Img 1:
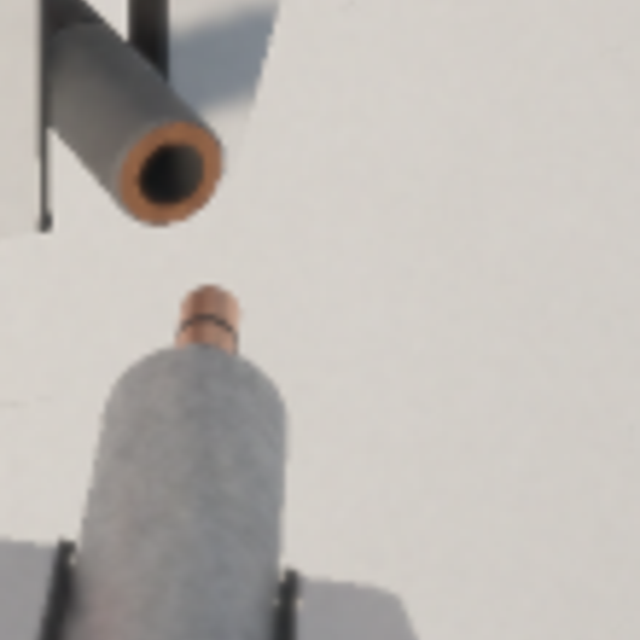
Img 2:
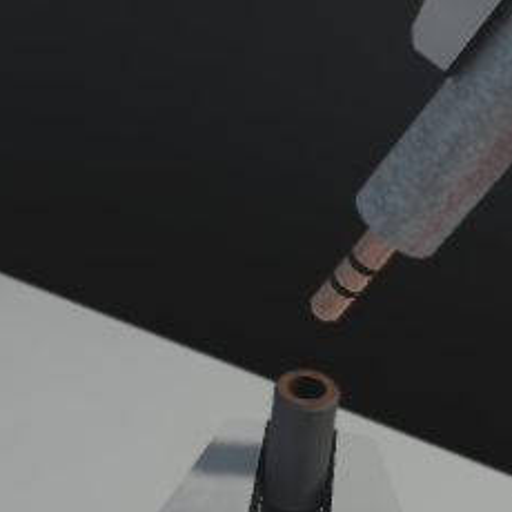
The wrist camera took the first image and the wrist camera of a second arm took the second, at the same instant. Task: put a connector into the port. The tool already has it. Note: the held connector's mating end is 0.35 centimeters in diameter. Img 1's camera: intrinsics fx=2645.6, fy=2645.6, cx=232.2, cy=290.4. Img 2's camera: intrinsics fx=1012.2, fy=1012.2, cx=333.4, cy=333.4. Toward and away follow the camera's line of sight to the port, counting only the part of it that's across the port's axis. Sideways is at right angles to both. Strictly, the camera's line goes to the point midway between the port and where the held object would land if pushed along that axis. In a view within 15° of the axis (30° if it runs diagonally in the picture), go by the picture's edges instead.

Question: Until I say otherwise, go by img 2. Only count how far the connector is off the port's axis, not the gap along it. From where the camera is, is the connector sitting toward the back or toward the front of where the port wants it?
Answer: back

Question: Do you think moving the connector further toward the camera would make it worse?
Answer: No

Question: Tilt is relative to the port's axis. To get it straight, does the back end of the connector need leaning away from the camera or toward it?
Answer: Away from the camera

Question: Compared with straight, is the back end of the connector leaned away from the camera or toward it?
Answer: Toward the camera

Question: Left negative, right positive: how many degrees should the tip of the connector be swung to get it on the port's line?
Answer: 26°
